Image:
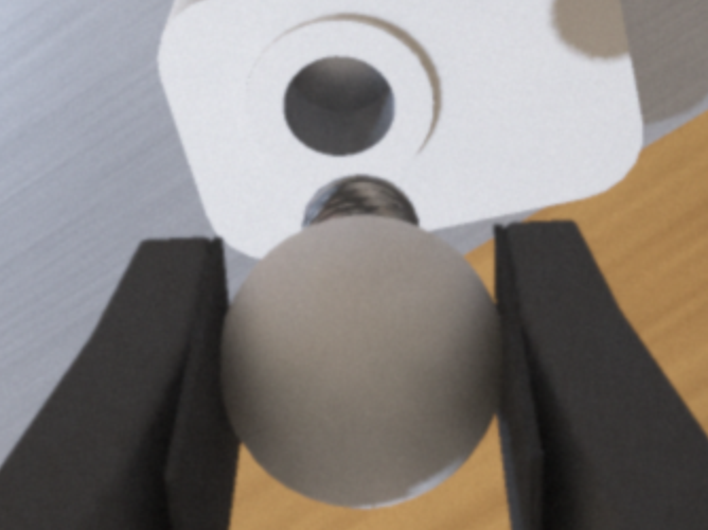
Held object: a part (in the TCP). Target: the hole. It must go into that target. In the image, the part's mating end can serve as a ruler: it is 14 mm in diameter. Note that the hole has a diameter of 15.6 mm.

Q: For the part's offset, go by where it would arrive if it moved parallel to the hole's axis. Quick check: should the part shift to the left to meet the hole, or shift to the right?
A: It should shift to the left.

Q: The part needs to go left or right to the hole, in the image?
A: Left

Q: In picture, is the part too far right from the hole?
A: Yes

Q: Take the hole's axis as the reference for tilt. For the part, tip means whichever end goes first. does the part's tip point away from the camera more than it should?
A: yes

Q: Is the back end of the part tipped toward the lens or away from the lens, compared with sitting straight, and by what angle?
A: Toward the lens, 7.3°

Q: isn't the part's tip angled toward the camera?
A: no

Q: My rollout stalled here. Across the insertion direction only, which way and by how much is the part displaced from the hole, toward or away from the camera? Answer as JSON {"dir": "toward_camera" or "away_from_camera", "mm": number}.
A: {"dir": "toward_camera", "mm": 1.5}
